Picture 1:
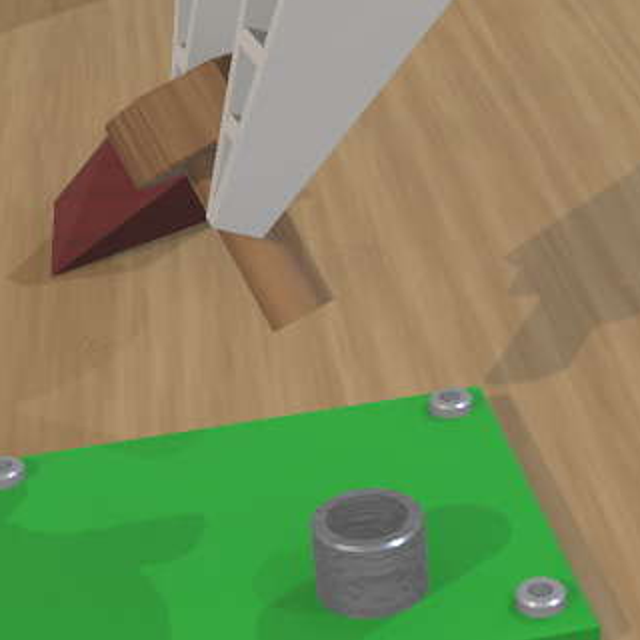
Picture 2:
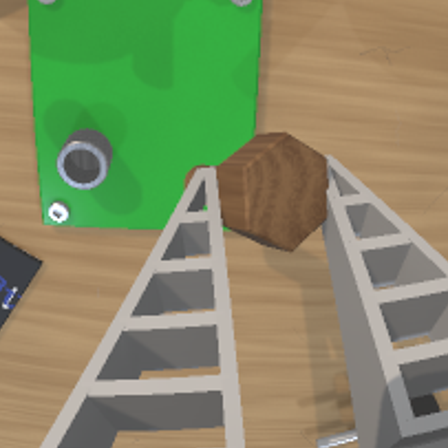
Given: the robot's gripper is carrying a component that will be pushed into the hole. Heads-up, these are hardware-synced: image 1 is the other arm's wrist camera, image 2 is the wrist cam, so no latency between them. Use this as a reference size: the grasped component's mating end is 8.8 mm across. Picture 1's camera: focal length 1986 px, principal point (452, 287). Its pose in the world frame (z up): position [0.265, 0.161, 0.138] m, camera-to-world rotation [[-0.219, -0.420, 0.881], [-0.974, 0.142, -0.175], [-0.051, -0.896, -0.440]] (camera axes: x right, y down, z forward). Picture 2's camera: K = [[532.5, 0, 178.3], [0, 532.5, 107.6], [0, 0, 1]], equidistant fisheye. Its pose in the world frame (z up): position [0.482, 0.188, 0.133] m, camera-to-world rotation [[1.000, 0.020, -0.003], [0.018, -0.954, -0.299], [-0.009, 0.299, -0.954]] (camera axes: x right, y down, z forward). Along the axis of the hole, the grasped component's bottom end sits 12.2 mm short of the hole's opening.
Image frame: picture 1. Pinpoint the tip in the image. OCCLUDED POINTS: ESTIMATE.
(304, 315)
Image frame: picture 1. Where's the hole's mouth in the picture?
(366, 516)
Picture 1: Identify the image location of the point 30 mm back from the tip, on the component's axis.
(187, 104)
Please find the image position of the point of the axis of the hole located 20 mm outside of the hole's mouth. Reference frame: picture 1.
(354, 364)
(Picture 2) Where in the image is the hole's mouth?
(81, 166)
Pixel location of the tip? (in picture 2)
(201, 184)
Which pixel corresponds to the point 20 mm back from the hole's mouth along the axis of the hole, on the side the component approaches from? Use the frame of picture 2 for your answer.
(65, 203)
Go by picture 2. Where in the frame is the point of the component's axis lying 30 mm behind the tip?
(281, 192)
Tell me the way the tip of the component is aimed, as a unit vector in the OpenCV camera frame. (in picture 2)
[-0.43, 0.08, 0.90]
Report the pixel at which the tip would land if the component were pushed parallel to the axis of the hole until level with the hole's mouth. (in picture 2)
(200, 162)
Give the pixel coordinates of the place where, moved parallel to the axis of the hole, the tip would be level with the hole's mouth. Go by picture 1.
(312, 399)
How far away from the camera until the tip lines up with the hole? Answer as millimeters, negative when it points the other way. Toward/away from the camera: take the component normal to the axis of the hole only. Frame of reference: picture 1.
-29
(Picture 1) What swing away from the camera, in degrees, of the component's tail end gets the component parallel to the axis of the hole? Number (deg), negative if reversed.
-25
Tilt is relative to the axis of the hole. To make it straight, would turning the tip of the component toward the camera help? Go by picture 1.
No
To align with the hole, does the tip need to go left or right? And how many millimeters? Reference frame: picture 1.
Right, 5 mm
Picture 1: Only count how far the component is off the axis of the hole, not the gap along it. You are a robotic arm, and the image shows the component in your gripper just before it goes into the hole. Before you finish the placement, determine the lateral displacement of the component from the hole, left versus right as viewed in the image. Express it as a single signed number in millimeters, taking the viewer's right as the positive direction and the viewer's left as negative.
-5 mm
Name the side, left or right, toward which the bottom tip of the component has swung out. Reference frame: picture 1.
right
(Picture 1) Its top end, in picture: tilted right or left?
left
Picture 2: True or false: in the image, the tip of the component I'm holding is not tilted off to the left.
False
